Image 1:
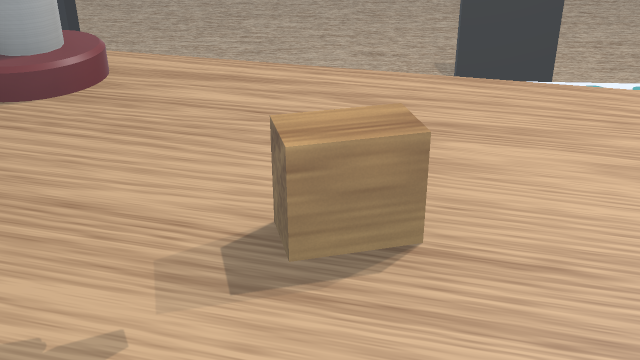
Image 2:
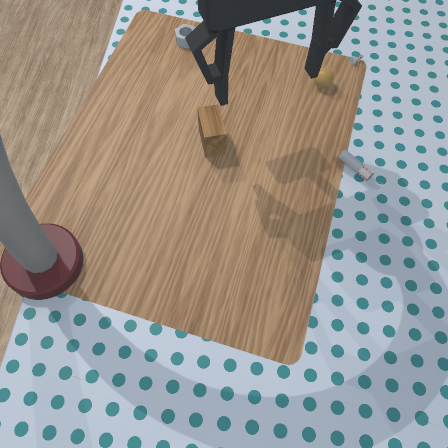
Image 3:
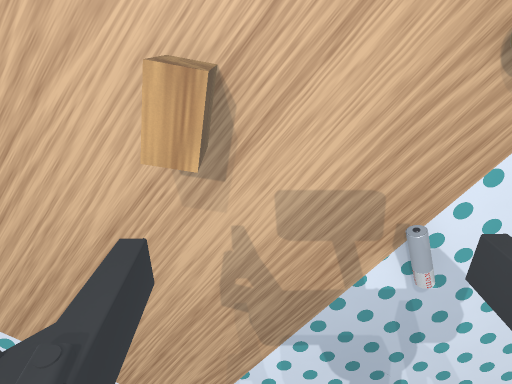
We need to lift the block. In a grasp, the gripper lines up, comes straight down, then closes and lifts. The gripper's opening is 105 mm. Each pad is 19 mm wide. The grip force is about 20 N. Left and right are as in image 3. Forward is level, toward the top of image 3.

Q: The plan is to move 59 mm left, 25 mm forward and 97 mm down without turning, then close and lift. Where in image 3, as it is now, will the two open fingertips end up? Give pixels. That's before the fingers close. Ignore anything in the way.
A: [88, 117] and [275, 116]

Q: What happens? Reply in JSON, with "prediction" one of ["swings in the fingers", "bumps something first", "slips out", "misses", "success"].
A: {"prediction": "success"}

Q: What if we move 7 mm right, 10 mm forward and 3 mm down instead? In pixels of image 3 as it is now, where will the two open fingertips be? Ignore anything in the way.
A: [171, 229] and [496, 225]

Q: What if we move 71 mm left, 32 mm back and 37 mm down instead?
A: [30, 268] and [254, 265]

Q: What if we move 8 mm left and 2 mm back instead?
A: [126, 268] and [446, 264]

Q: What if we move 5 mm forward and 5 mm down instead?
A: [153, 240] and [467, 236]

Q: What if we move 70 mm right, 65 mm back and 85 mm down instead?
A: [307, 258] and [466, 256]
